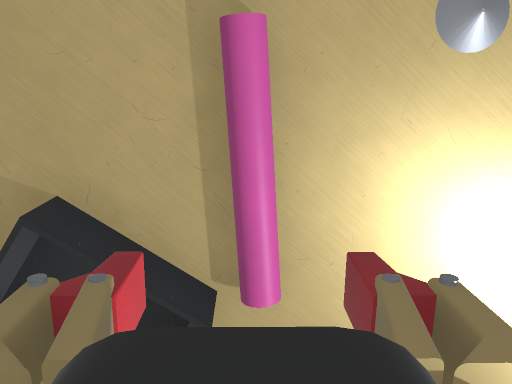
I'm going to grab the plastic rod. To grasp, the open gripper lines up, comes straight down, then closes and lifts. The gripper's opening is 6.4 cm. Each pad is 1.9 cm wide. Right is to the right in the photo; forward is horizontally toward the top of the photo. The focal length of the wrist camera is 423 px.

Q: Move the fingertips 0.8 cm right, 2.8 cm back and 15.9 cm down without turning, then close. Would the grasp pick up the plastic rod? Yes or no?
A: Yes

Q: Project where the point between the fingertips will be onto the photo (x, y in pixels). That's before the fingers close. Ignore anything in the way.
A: (257, 218)
